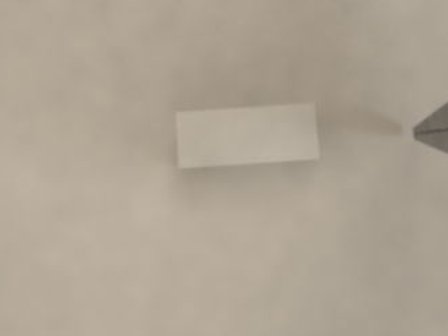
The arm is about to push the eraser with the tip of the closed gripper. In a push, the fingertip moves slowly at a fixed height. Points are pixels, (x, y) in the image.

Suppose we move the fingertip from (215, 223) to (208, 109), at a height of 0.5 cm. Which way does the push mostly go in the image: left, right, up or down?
up

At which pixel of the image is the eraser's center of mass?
(246, 136)

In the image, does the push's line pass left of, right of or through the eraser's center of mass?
Left of it

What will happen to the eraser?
It slides, and turns clockwise by about 45° (seen from above).
